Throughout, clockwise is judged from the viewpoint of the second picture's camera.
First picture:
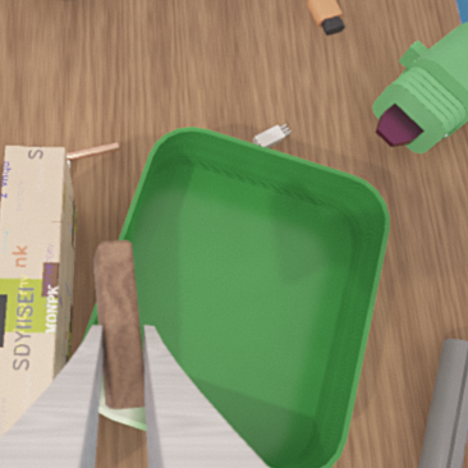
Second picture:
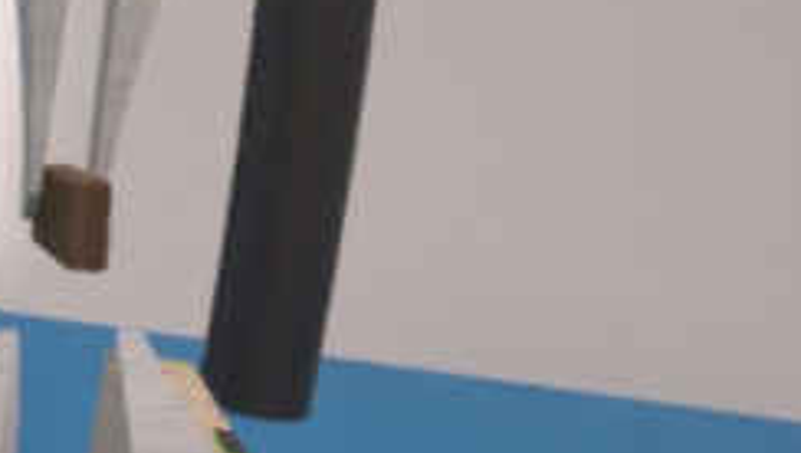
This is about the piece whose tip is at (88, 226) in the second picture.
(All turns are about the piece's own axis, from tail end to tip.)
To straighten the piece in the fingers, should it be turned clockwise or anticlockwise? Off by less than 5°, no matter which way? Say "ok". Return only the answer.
clockwise
